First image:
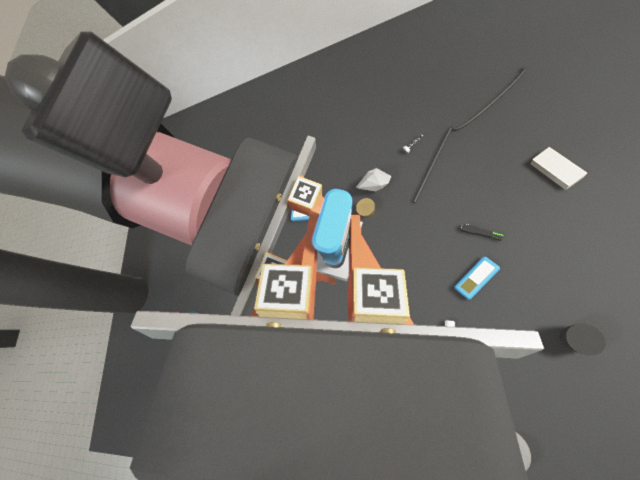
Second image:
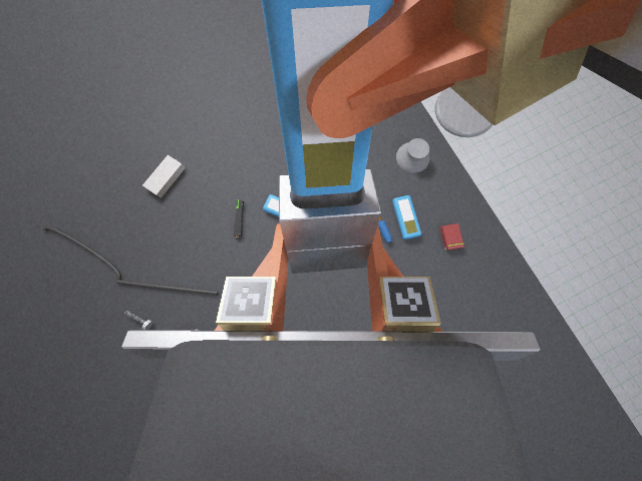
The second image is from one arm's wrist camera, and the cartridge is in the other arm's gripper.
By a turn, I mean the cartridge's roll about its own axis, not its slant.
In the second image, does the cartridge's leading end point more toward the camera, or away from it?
away

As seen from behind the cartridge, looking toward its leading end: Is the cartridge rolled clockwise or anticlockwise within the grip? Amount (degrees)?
clockwise, 14°
